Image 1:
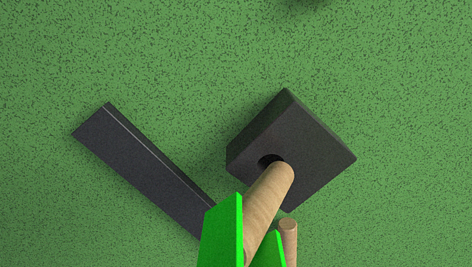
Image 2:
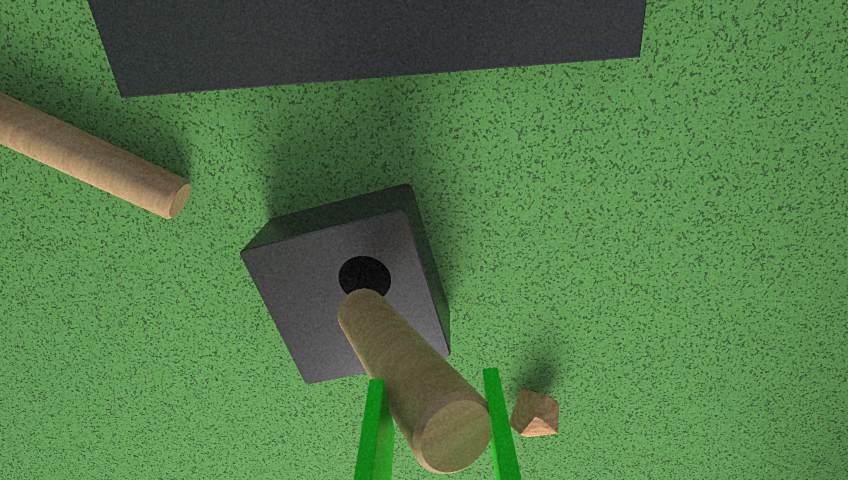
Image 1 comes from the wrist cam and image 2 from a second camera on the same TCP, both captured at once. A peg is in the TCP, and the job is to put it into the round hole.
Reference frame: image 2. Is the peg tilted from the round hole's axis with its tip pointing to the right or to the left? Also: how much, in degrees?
Left, 18°

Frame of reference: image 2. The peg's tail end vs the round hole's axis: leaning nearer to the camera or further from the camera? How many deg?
Nearer, 21°

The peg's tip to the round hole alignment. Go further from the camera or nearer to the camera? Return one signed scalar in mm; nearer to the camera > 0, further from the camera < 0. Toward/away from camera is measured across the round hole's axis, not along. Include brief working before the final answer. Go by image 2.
Image 2: tip at x=361, y=311, round hole at x=364, y=279
Image 1: tip at x=280, y=173, round hole at x=270, y=166
Let g be the gap along the axis, d the offset away from image 2's camera, and s the offset to the right in image 2
s ≈ 2.5 mm
In image 2 it looks 11.8 mm out along the axis: 0.52 g + 0.85 d - 0.01 s = 11.8
In image 1 it looks 5.1 mm across the axis (right is positive): 1.0 d + 0.01 s = 5.1
Solving: g = 14.4 mm, d = 5.1 mm
So: +5.1

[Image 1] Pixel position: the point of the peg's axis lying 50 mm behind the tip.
x=256, y=209

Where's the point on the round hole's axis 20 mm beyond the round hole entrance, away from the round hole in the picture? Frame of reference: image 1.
x=275, y=183

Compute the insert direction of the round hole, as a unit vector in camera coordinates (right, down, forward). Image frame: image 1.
[-0.02, -0.46, 0.89]

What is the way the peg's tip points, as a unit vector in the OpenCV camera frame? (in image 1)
[0.40, -0.24, 0.89]

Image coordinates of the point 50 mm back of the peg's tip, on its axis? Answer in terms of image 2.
x=404, y=367

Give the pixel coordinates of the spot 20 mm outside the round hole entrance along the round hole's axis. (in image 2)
x=355, y=307

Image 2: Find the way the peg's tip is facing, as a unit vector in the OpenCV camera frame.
[-0.36, -0.18, 0.92]

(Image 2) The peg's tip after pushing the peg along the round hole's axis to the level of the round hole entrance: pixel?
x=367, y=291

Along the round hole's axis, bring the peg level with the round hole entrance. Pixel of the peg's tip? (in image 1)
x=277, y=161
